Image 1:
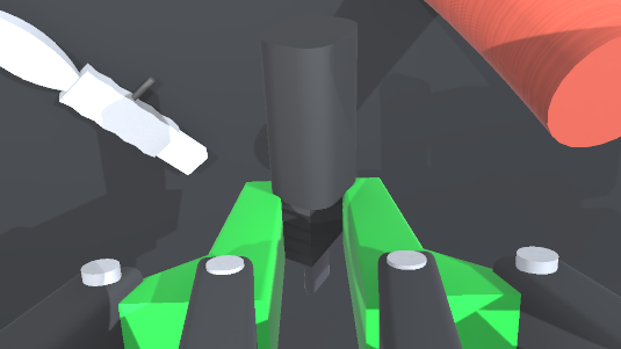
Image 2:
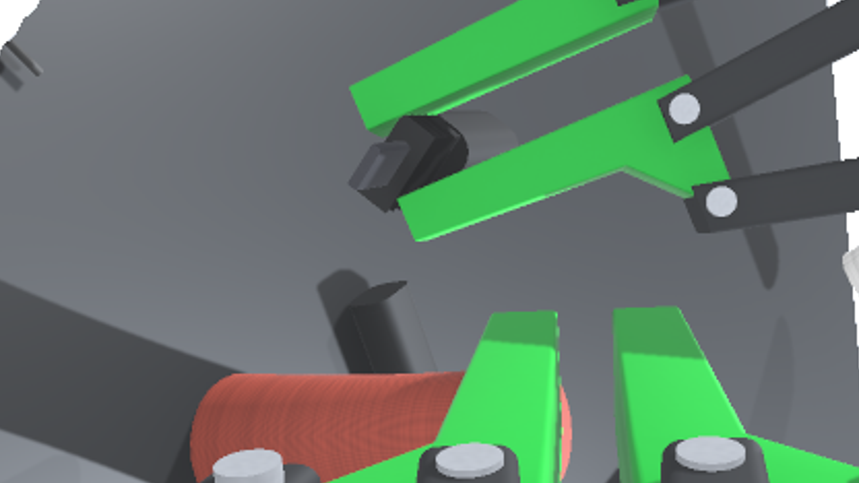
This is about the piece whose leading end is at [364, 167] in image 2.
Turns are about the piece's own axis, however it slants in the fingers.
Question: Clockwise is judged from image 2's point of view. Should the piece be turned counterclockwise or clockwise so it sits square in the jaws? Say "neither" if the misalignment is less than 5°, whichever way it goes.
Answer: clockwise
